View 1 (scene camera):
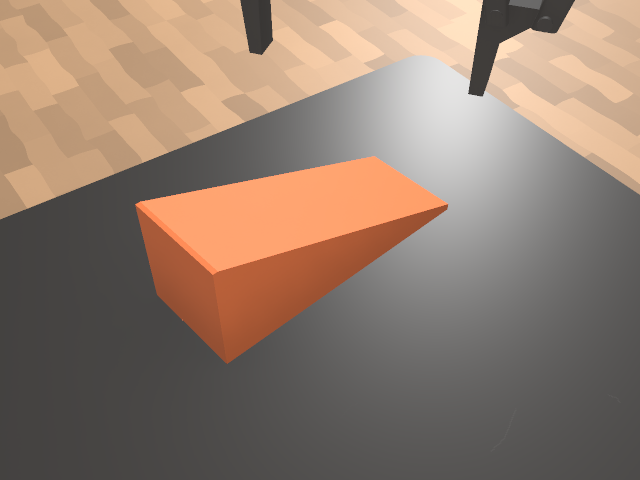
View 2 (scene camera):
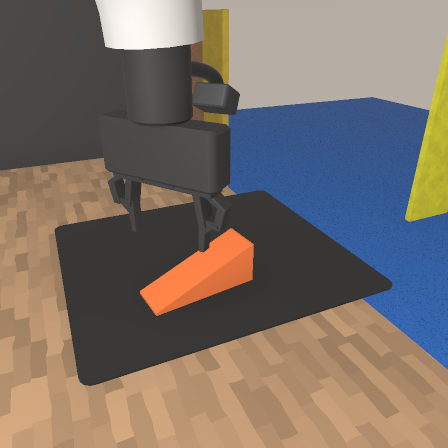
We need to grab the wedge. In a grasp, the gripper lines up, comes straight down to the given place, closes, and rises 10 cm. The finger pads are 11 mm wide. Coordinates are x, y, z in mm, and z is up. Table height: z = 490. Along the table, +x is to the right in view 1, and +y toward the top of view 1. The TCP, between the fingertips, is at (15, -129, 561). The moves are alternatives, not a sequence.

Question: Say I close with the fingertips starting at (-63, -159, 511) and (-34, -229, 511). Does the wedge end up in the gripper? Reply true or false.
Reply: false

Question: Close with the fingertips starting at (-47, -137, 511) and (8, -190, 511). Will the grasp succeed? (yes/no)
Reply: yes

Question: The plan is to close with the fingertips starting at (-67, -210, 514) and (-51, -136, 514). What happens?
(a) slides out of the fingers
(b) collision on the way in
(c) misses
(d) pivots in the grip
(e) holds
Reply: a
